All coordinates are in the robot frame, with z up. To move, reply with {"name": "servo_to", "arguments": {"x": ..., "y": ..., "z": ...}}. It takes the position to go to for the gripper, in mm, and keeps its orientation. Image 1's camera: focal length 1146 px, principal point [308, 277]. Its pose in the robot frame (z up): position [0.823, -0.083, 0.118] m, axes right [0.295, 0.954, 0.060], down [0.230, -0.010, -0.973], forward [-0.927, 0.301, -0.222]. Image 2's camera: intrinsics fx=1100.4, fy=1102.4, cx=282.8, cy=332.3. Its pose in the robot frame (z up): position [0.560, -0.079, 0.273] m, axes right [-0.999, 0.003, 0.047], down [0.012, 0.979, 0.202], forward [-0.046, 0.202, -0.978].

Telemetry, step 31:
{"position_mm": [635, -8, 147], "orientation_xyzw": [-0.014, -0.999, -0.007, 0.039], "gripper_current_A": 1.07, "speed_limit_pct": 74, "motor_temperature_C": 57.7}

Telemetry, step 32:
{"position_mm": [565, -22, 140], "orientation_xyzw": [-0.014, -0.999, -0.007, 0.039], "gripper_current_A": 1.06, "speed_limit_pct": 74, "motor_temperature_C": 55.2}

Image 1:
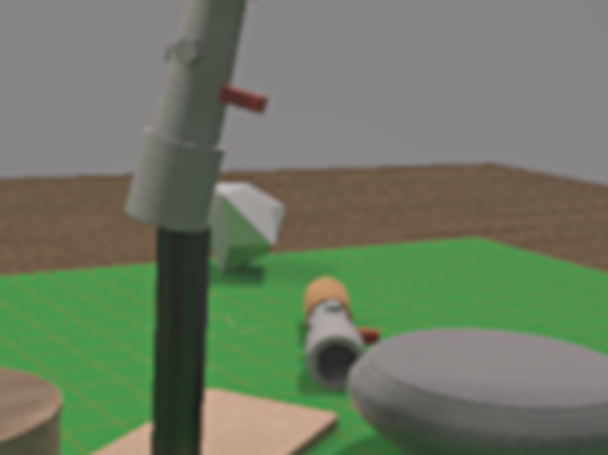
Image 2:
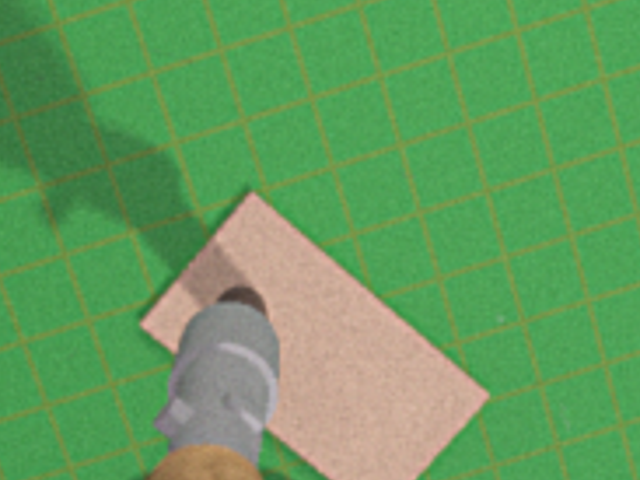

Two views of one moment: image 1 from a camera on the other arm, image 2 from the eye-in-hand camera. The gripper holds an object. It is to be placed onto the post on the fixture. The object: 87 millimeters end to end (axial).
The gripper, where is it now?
[565, -22, 140]
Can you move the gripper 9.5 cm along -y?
{"name": "servo_to", "arguments": {"x": 565, "y": -117, "z": 140}}
